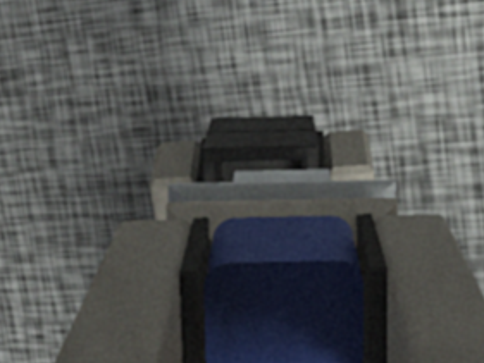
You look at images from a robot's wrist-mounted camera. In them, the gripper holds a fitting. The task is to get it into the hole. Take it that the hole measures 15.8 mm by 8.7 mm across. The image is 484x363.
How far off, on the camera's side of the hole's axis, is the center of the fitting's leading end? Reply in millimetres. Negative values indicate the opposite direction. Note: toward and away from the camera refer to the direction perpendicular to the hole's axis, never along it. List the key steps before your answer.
Leading end at x=282, y=193, hole at x=261, y=184
Gap along the axis ≈ 21.1 mm
Pushed straight in, it lands at x=281, y=160
Its miss has a component of 24.4 px nearer to the camera
Scale that way ≈ 5.14 px/mm
Offset = 24.4 / 5.14 = 4.7 mm
Answer: +4.7

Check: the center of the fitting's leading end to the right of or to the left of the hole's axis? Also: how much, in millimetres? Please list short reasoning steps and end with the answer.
Leading end at x=282, y=193, hole at x=261, y=184
Gap along the axis ≈ 21.1 mm
Pushed straight in, it lands at x=281, y=160
Its miss has a component of 20.0 px to the right
Scale that way ≈ 5.34 px/mm
Offset = 20.0 / 5.34 = 3.7 mm
Answer: Right, 3.7 mm
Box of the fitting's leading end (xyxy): [237, 169, 326, 217]
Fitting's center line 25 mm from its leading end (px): x=283, y=245
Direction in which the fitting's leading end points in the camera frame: [-0.04, -0.20, 0.98]
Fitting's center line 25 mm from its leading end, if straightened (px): x=283, y=245
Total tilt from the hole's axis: 0 deg
